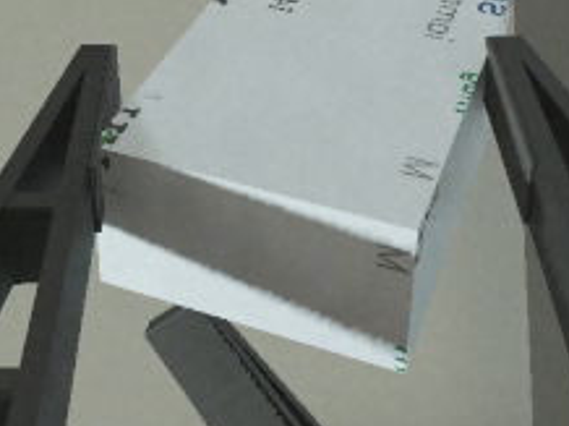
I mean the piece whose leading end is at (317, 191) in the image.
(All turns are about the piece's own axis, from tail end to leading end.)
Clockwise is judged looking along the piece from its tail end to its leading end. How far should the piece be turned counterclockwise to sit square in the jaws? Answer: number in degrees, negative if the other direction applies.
22

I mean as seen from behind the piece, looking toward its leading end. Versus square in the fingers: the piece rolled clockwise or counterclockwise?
Clockwise

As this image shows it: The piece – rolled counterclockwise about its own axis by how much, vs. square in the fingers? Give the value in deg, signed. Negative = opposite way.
-22

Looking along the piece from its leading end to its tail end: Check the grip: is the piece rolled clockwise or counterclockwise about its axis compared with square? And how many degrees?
22° counterclockwise
